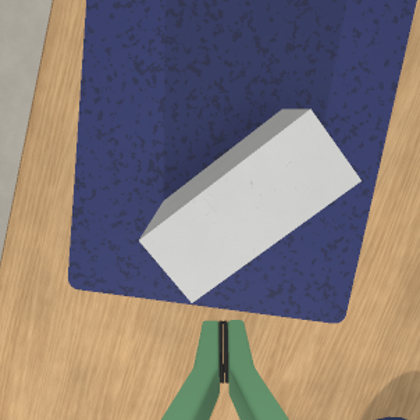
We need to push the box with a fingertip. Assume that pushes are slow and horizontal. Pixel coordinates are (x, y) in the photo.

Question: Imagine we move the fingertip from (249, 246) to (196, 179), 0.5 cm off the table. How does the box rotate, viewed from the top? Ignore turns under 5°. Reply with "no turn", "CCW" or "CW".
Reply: CW
